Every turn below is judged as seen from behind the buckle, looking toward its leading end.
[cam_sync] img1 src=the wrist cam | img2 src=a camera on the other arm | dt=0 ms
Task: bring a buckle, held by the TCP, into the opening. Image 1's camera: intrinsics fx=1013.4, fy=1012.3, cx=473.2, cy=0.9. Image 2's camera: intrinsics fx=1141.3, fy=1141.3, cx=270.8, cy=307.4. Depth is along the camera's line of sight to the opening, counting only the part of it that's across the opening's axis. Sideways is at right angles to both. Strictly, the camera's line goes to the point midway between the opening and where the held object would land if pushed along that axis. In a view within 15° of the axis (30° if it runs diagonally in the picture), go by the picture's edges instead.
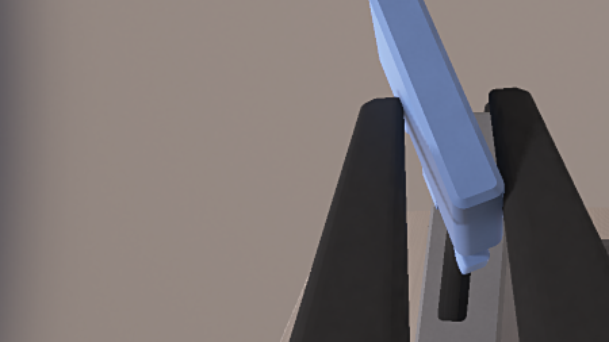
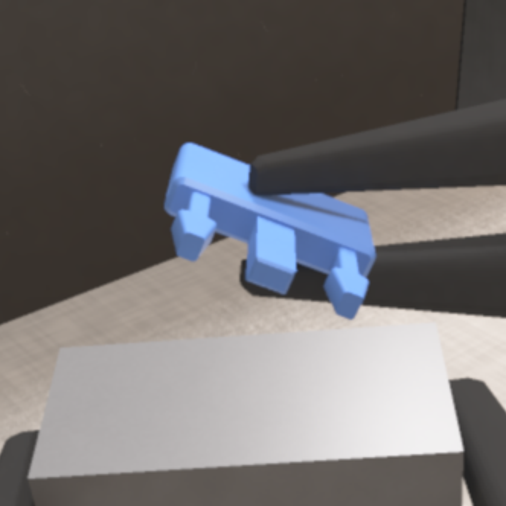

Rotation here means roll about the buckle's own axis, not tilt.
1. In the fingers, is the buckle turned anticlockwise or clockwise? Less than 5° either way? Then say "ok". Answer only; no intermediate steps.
Anticlockwise
